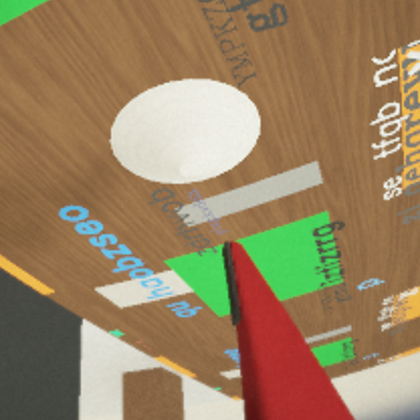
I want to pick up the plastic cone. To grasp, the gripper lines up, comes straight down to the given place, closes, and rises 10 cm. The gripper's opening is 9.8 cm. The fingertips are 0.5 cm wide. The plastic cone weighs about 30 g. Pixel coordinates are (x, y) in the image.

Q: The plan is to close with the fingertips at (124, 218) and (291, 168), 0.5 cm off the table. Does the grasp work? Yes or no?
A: No
